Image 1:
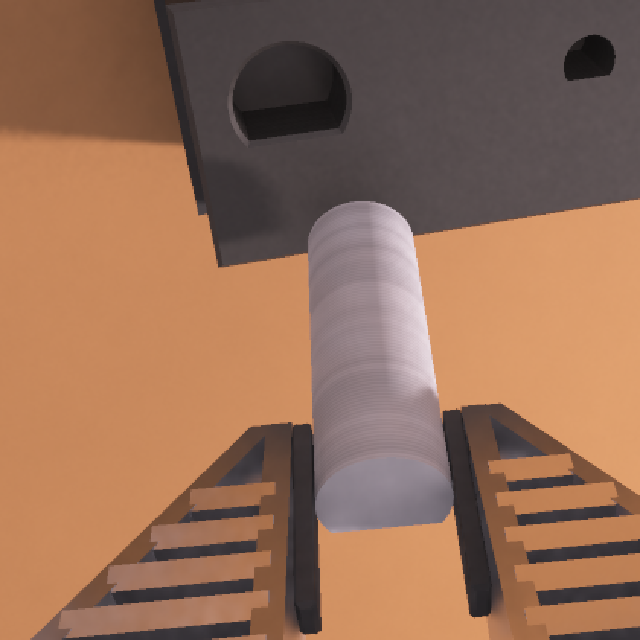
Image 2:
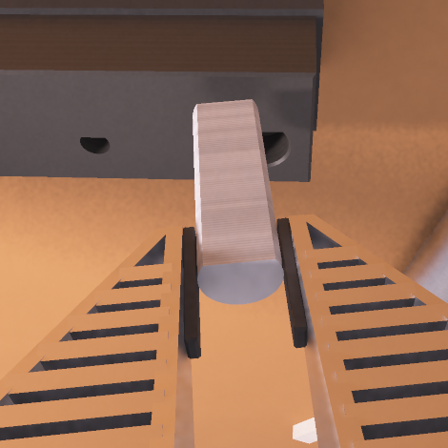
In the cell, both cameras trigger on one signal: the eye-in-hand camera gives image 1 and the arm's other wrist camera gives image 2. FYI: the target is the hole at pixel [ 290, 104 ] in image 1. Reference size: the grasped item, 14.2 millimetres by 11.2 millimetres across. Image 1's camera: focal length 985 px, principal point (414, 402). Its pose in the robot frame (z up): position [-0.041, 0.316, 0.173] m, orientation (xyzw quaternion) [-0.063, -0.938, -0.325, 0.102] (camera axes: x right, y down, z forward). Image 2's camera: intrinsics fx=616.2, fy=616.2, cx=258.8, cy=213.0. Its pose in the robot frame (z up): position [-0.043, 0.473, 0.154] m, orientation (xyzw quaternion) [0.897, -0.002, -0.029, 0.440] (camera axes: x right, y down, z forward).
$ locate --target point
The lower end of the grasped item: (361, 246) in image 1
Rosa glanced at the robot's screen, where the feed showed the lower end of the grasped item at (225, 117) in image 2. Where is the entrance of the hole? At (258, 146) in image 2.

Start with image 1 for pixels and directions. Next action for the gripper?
Swing the grasped item's back end 10 deg right and 5 deg to the near side, pivoting on its tip. Shift the grasped item 1.8 mm left and 18.3 mm to the near side. Then push it straight in.
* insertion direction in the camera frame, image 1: [-0.23, -0.60, 0.77]
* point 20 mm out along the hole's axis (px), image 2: (254, 210)
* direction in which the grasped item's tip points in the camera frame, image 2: [-0.09, -0.71, 0.70]
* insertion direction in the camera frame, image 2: [0.05, -0.79, 0.61]
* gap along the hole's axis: 8.3 mm
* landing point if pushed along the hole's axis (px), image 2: (229, 91)
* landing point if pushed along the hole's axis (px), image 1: (349, 218)
